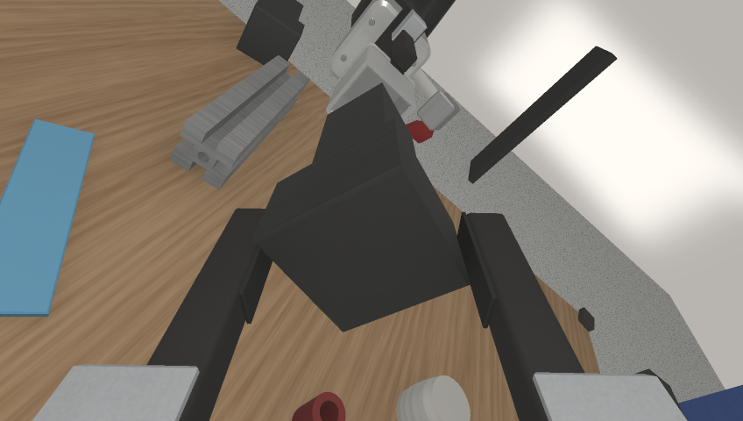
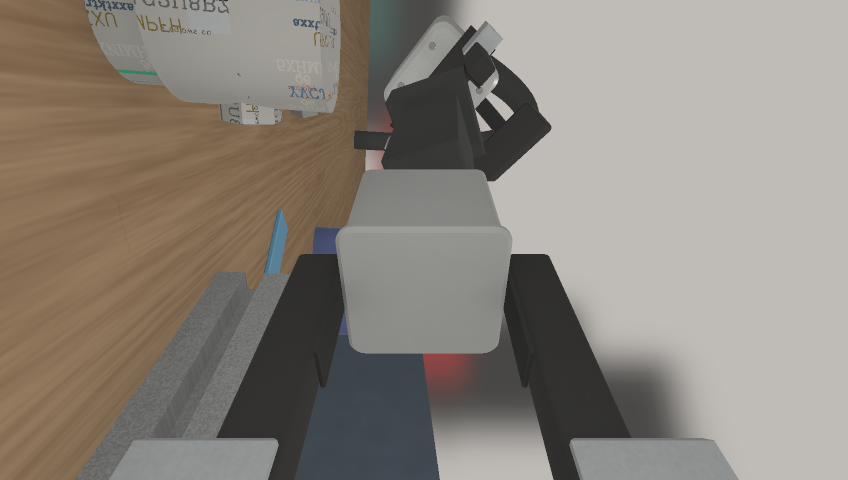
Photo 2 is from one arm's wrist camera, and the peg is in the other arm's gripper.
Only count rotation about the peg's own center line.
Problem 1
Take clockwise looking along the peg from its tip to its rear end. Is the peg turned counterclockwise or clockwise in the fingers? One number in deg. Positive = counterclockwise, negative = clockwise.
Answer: -31
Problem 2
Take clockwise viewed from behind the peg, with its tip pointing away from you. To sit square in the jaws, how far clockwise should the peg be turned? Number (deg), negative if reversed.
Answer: 31
